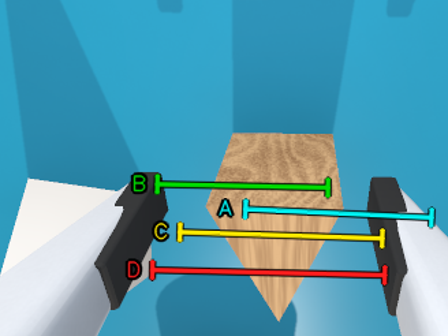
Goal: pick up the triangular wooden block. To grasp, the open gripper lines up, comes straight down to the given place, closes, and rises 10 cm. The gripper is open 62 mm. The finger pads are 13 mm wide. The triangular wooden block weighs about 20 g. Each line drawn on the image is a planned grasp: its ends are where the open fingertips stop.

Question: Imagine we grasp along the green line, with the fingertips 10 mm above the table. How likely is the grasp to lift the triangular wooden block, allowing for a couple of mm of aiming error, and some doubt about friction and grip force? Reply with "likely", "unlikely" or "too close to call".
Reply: likely
